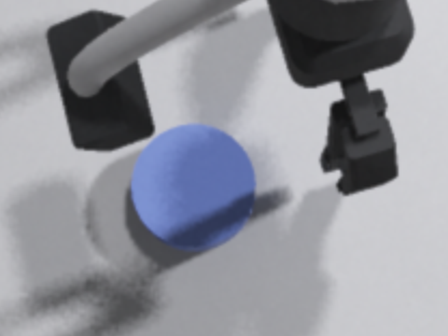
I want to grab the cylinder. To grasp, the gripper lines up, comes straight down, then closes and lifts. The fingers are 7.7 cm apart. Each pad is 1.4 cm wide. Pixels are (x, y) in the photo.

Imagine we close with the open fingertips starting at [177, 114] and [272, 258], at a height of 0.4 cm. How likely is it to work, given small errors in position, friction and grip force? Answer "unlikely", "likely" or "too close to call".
likely
